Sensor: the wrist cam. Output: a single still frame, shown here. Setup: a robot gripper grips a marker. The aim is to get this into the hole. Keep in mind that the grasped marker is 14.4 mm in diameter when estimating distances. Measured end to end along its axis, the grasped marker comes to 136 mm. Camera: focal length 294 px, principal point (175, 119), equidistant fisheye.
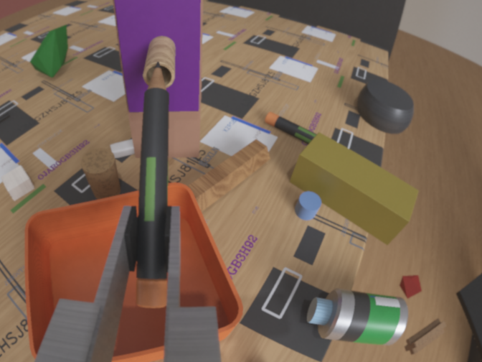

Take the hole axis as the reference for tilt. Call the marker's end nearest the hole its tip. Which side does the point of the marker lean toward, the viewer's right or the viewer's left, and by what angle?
The viewer's left, 3°
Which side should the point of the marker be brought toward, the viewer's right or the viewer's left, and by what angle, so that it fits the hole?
The viewer's right, 3°
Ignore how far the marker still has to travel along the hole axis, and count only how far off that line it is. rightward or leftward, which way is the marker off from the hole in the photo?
leftward
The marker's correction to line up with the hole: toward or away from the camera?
Away
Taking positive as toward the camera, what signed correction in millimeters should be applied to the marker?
-10 mm
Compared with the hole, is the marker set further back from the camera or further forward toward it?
Further forward
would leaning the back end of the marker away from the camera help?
no
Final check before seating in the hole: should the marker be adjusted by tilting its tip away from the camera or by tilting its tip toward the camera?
It should be adjusted by tilting its tip 24° away from the camera.
